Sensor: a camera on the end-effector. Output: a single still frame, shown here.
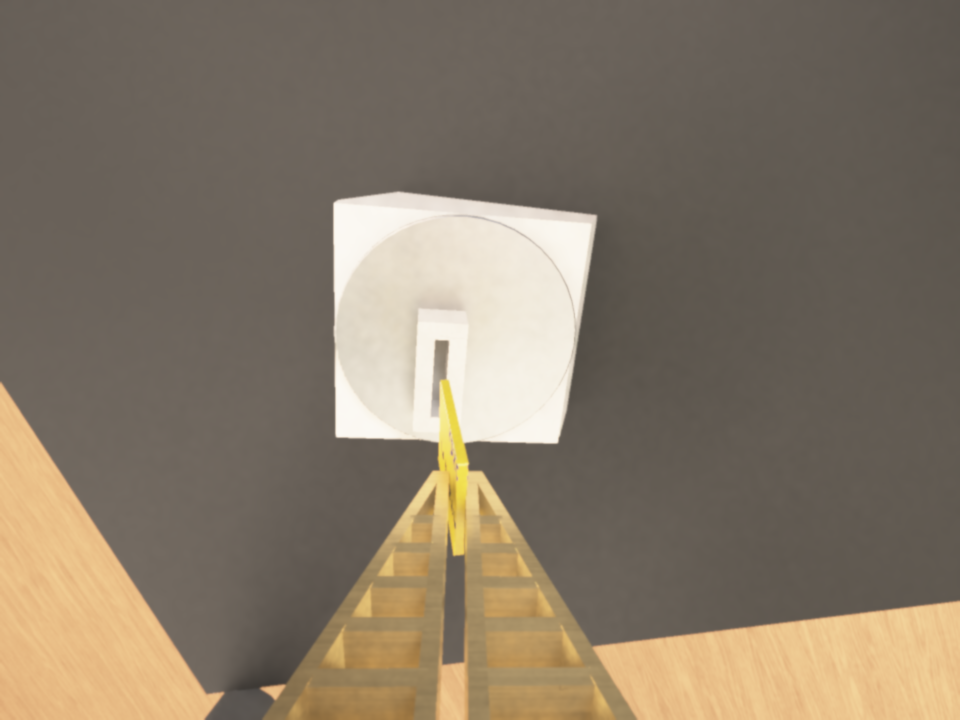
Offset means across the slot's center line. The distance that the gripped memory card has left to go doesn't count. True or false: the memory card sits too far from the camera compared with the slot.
False
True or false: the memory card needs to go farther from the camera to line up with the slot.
True
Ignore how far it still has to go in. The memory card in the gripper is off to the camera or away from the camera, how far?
To the camera, 4.0 mm.
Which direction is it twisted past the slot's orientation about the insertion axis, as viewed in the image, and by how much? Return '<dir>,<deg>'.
counterclockwise,3
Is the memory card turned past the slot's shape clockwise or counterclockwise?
counterclockwise
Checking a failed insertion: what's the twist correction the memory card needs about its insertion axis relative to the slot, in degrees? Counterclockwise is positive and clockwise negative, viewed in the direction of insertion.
-3°
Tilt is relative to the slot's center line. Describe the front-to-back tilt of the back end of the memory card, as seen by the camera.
Leaning away from the camera
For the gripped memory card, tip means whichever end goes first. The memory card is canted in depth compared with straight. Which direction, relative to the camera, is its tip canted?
Toward the camera
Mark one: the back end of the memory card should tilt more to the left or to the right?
left
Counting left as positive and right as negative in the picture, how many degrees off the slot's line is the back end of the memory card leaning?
-4°
